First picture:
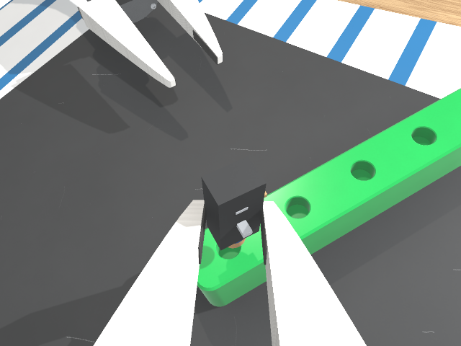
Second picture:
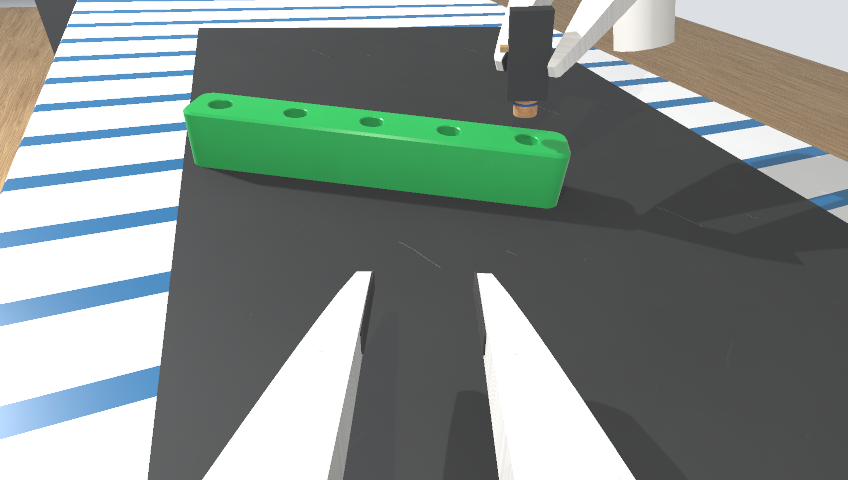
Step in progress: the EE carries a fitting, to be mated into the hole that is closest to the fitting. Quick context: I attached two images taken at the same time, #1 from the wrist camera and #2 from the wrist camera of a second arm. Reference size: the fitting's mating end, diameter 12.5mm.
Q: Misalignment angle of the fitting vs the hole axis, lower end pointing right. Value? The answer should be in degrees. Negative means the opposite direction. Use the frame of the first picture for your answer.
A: -8
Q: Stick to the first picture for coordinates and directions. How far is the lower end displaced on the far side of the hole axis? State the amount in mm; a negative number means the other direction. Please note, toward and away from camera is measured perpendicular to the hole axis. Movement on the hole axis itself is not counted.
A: -1.6
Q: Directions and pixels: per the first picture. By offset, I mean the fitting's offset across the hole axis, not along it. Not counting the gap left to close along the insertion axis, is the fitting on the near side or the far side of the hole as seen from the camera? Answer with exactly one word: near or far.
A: near
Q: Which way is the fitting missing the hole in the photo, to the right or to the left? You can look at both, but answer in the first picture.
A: It's missing it to the right.
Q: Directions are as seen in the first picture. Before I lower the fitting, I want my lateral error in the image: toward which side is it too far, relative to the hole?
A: The right.
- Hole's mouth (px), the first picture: [228, 246]
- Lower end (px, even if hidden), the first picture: [232, 236]
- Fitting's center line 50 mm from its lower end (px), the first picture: [233, 181]
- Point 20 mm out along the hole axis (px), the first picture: [221, 230]
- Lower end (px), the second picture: [524, 114]
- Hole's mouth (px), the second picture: [526, 139]
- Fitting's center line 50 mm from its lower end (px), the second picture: [531, 10]
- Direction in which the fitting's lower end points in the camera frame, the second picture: [0.05, 0.84, 0.54]
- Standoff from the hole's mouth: 12.9 mm
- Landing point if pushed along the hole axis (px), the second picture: [520, 136]
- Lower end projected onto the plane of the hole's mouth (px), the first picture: [236, 246]
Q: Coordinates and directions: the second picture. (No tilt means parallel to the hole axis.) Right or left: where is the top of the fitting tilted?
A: left
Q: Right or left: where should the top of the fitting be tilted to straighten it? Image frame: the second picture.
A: right
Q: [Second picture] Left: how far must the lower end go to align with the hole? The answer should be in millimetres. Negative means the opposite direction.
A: -3.8
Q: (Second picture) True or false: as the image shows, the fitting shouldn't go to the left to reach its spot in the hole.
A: True
